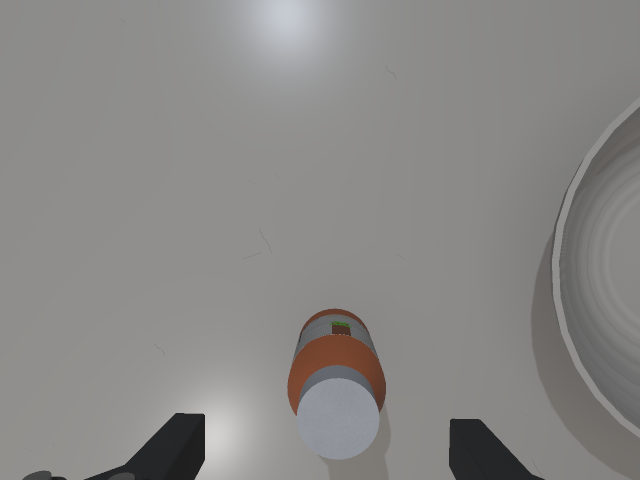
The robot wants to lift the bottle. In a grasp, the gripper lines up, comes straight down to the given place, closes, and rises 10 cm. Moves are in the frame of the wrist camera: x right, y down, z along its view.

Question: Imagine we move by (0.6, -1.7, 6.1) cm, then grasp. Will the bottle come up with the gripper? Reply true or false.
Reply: false

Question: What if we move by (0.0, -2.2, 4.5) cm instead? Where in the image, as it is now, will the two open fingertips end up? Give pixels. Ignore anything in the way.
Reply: (237, 319) and (412, 321)

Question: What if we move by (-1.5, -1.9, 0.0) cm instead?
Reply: (145, 364) and (389, 368)

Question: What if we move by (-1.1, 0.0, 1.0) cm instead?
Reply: (175, 421) and (398, 425)

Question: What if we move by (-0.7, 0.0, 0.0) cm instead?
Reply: (177, 437) and (421, 443)

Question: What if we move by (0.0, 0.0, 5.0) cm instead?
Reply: (240, 377) and (409, 380)

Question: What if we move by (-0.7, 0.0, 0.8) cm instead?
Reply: (188, 424) and (415, 429)
